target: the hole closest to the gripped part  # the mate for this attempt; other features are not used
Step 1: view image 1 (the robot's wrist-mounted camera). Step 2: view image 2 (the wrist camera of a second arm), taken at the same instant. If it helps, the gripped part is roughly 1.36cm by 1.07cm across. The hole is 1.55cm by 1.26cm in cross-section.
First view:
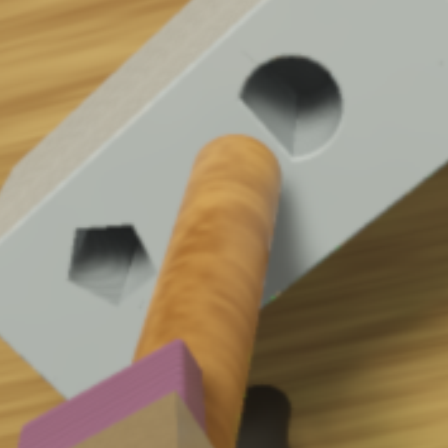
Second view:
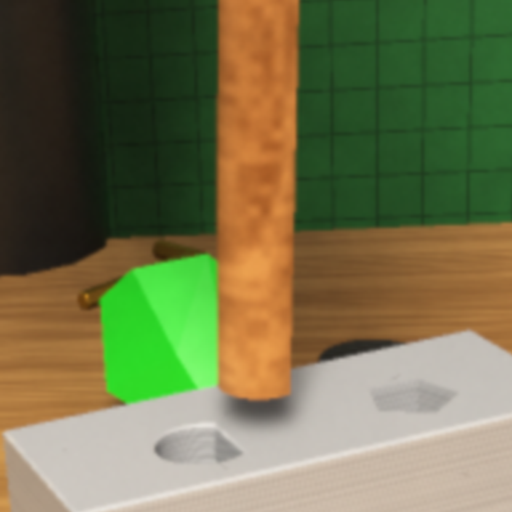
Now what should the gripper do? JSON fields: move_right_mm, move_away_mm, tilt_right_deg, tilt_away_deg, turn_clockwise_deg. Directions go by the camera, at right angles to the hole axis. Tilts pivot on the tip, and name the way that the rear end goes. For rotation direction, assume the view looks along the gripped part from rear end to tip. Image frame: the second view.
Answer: {"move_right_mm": -9.7, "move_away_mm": -4.9, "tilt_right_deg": -2, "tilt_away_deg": -2, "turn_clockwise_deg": -12}
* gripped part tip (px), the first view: (236, 177)
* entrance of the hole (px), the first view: (290, 108)
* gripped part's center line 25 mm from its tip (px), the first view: (217, 253)
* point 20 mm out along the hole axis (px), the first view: (285, 156)
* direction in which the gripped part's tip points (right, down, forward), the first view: [0.13, -0.58, 0.80]
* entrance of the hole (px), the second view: (201, 443)
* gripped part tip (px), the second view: (258, 384)
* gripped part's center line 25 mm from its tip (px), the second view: (260, 236)
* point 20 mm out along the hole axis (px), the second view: (196, 330)
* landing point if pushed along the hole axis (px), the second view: (260, 428)
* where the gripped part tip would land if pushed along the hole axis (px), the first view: (240, 158)

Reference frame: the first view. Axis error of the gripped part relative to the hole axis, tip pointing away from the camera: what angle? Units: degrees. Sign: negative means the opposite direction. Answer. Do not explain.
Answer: -2.6

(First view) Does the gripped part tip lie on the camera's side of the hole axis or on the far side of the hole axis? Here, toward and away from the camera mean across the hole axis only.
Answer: far side

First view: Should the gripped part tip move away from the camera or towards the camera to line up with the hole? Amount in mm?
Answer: 8.7 mm towards
